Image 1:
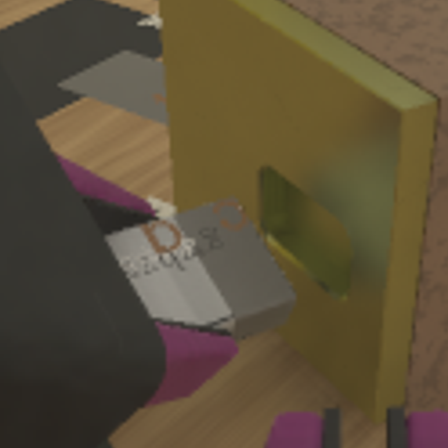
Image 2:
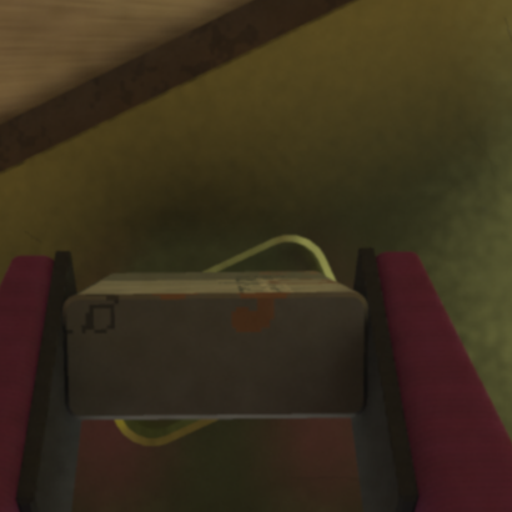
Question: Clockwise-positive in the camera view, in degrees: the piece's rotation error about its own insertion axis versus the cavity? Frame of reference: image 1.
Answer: 25°
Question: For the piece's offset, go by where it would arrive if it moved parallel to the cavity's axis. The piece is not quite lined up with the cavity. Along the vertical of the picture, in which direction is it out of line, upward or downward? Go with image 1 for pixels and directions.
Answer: Downward
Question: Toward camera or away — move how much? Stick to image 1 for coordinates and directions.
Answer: 3.3 mm toward the camera.
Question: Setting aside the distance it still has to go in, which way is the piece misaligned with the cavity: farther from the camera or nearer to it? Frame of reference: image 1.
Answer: Farther
